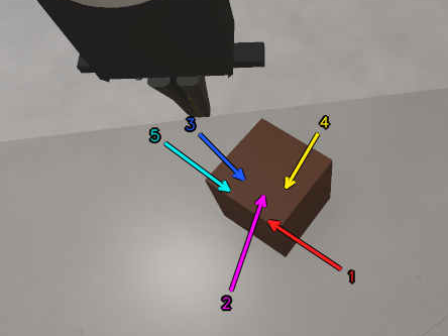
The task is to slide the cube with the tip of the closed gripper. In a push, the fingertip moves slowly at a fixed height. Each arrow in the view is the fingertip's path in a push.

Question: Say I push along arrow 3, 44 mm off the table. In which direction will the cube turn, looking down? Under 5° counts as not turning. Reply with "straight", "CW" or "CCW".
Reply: CCW
